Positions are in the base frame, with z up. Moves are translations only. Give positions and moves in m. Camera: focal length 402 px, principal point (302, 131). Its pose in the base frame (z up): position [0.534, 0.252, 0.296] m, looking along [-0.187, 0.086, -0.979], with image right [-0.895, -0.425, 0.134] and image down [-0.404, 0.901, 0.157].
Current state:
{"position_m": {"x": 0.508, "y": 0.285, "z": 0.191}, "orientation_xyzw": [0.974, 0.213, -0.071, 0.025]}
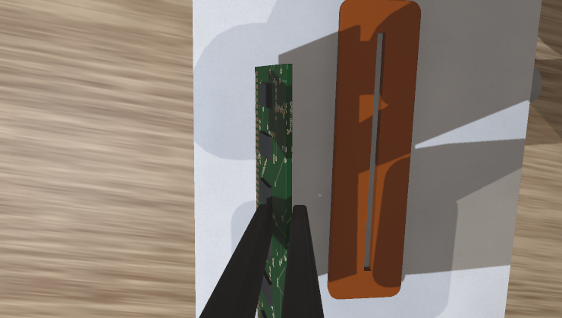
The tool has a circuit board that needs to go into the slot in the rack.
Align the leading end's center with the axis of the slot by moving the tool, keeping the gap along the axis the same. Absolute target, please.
{"x": 0.476, "y": 0.258, "z": 0.191}
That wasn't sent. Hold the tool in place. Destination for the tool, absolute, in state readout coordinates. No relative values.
{"x": 0.508, "y": 0.285, "z": 0.191}
